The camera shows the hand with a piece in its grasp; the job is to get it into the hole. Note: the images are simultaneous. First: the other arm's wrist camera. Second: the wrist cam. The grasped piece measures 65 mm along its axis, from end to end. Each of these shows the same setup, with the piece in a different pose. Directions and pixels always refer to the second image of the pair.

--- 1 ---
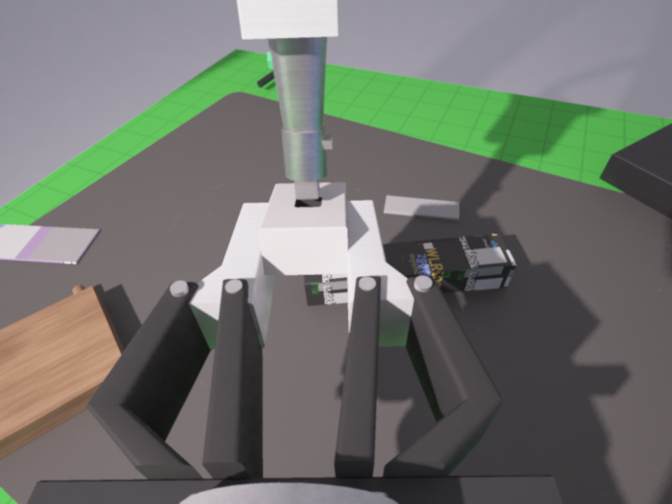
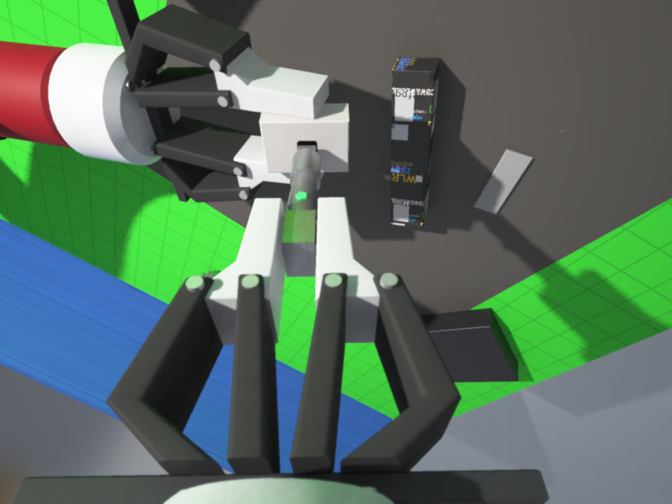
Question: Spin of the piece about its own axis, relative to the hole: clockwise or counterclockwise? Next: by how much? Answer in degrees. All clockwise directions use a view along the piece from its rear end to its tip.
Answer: 0 degrees
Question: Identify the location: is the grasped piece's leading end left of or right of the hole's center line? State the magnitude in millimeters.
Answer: 0.0 mm
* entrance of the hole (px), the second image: [307, 149]

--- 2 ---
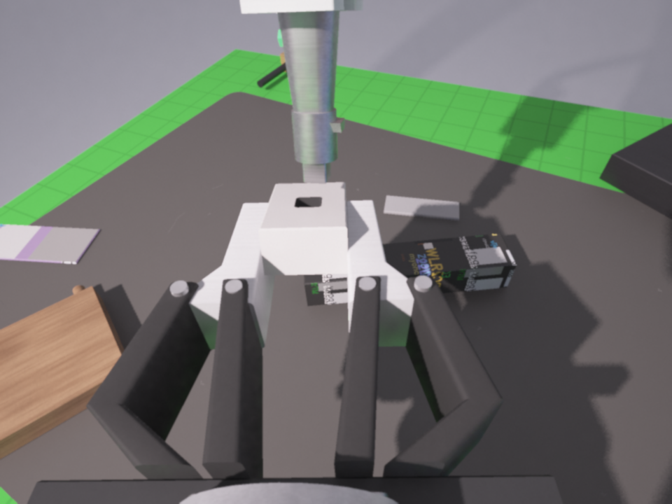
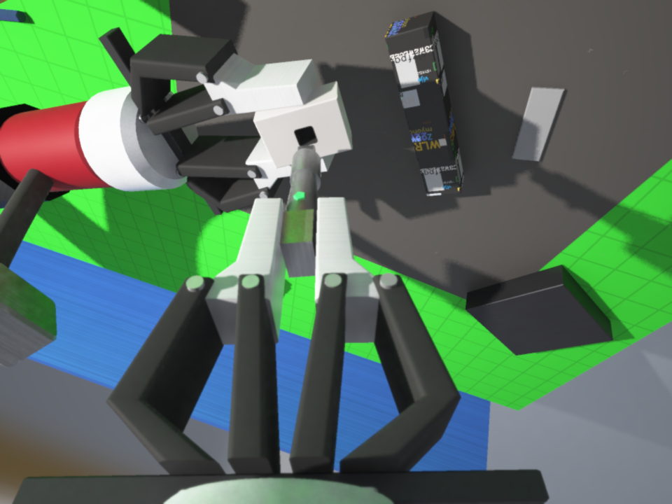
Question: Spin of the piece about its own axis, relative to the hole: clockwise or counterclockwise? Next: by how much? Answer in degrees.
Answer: clockwise, 11 degrees
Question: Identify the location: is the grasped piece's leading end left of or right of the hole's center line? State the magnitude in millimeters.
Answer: right, 1.1 mm
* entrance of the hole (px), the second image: [305, 136]

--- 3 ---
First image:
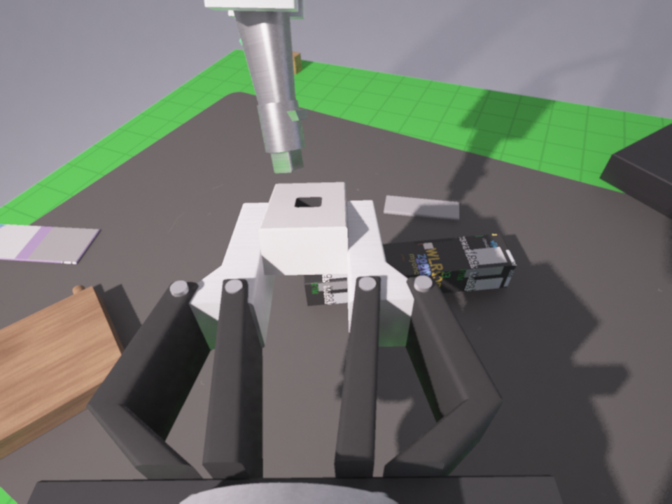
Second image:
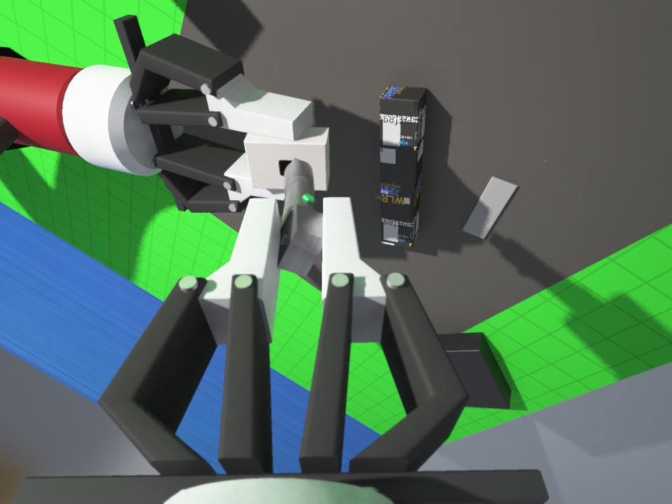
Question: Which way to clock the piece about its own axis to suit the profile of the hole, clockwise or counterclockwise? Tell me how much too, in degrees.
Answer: counterclockwise, 27 degrees
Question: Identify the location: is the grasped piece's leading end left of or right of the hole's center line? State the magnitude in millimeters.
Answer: right, 4.4 mm
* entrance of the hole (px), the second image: [288, 168]
